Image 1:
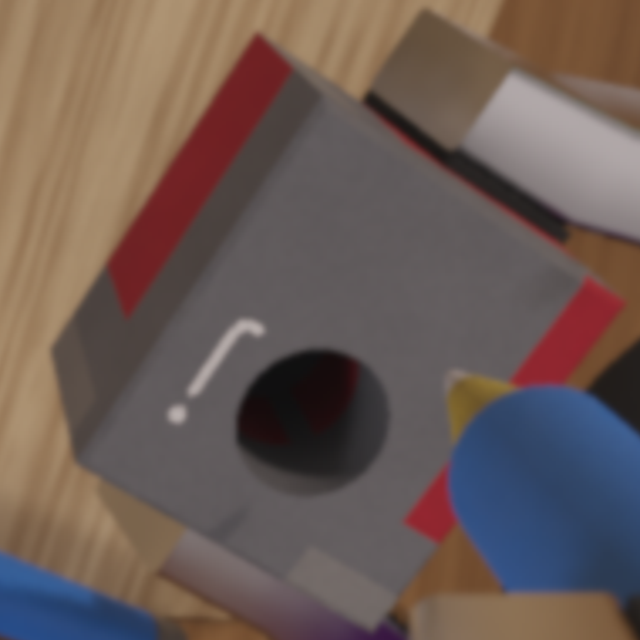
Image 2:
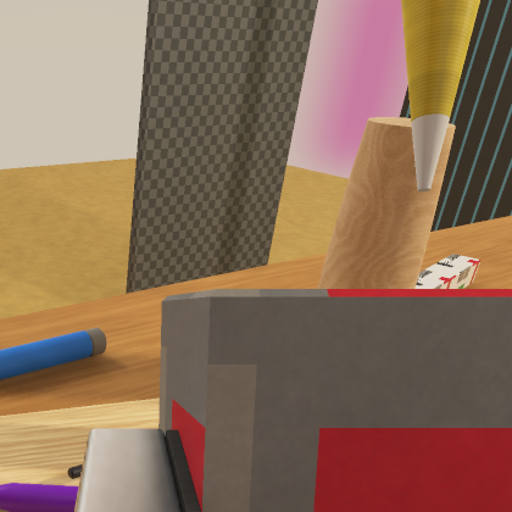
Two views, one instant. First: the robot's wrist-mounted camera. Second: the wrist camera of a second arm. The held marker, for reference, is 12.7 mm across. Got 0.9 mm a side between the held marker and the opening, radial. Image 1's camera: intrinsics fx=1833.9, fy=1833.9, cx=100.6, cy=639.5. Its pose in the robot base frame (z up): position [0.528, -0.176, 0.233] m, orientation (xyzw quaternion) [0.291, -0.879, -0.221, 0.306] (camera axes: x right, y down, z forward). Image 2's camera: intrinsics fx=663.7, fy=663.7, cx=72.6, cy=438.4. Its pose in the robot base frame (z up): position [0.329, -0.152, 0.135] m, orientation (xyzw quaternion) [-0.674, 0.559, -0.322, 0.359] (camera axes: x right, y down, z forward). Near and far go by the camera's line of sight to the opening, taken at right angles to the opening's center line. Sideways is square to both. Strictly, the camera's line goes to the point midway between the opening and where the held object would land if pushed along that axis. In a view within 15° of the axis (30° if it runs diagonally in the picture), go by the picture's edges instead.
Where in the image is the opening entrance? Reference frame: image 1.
[312, 424]
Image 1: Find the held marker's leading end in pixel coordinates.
[451, 377]
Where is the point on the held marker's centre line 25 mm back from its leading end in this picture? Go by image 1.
[520, 453]
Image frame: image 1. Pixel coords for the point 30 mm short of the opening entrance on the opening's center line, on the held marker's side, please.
[388, 561]
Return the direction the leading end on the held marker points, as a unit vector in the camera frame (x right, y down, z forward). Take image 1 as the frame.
[-0.02, -0.36, 0.93]
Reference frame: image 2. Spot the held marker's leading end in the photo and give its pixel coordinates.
[423, 190]
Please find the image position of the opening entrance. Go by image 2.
[302, 293]
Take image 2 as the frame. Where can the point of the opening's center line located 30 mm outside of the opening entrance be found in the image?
[319, 21]
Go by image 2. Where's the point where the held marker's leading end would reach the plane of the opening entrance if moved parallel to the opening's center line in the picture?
[414, 292]
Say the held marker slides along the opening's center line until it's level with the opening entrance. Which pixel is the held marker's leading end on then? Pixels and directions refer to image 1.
[418, 335]
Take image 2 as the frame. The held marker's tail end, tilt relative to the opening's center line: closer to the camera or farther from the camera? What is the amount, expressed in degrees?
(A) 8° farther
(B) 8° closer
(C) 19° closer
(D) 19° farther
A
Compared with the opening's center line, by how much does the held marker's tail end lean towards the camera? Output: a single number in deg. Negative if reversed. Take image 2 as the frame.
-8
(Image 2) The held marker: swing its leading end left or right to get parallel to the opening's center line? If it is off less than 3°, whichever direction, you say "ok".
ok
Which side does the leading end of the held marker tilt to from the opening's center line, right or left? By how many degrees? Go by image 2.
0°
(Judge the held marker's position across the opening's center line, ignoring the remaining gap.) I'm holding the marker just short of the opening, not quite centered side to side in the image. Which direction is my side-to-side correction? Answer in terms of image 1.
Leftward.
